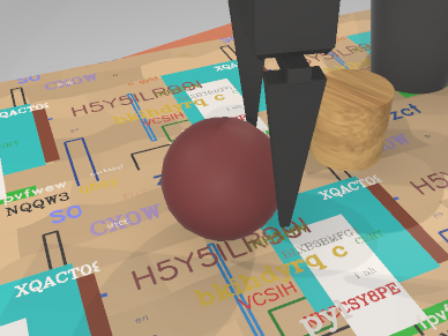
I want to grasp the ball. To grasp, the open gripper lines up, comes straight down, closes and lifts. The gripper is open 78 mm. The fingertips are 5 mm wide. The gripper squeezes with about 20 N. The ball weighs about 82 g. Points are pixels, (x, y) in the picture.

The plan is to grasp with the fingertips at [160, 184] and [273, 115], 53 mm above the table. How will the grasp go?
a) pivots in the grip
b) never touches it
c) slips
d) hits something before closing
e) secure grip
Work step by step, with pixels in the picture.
Way in: clear.
The fingers overlap it by 11 mm from their tips.
They meet a corner or a slope.
That's too steep for friction to hold.
Answer: c
